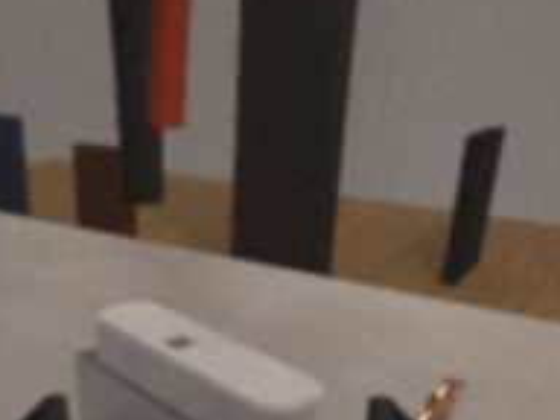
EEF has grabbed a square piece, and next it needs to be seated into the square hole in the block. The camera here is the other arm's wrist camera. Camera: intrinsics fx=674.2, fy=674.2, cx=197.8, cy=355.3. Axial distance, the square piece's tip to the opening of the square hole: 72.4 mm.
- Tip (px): (166, 126)
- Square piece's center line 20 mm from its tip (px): (169, 54)
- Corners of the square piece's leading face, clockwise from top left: (149, 124), (173, 123), (184, 128), (160, 129)
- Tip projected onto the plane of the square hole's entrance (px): (168, 345)
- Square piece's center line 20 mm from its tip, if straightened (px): (166, 53)
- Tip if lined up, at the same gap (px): (179, 125)
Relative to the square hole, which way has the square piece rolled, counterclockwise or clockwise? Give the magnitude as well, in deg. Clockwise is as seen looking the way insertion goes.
Unclear from this view: somewhere between 46° clockwise and 5° counterclockwise. I'd look again from closer, or from another side.
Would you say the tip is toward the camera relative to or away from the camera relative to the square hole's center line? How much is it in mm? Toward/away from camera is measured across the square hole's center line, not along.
Unclear from this view: probably between 11.0 mm toward and 1.0 mm away. A closer look or another angle would help.
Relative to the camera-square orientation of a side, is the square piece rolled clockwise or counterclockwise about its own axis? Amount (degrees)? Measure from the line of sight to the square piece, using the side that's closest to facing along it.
Can't tell exactly from this view: somewhere between 7° clockwise and 45° counterclockwise. A closer look or another angle would help.
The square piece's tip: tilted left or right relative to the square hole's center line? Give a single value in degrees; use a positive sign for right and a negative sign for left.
-3
